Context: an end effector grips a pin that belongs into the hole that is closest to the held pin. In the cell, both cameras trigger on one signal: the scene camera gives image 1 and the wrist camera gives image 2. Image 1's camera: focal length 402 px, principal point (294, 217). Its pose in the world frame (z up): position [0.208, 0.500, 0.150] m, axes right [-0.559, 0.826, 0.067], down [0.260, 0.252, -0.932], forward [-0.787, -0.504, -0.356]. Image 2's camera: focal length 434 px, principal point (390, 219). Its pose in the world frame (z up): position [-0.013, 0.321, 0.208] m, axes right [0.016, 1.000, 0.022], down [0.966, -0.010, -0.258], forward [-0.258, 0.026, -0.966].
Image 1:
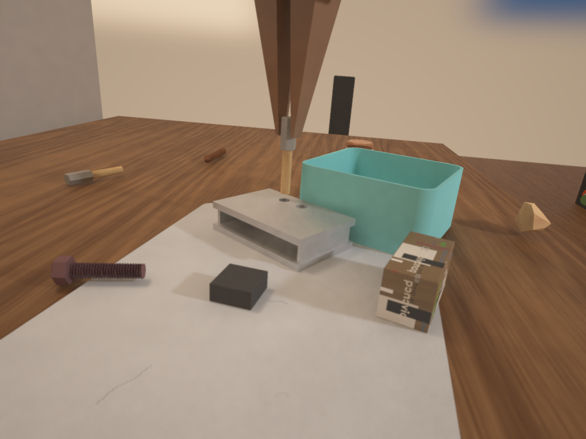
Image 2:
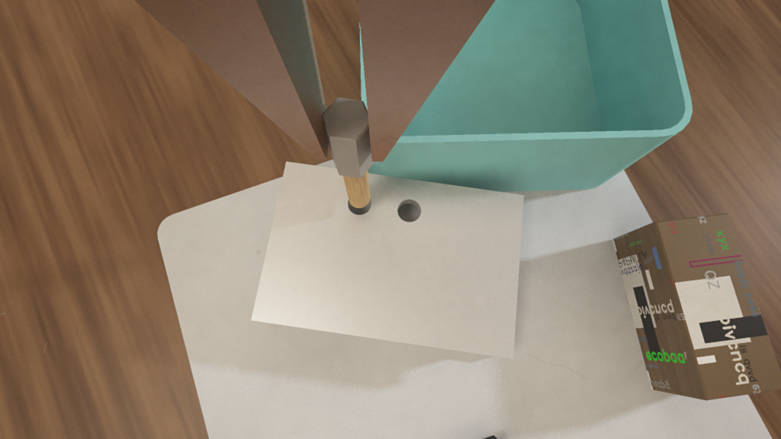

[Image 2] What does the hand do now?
It's lined up and straight, so slide it straight in.
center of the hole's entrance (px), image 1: (284, 200)
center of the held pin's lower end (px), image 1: (285, 192)
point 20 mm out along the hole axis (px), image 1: (285, 177)
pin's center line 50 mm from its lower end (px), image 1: (288, 134)
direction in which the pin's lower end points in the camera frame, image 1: [-0.07, 0.93, 0.35]
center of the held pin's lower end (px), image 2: (359, 197)
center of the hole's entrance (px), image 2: (359, 203)
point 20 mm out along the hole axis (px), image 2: (356, 187)
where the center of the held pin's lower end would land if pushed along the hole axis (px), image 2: (360, 202)
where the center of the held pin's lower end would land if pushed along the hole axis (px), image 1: (284, 200)
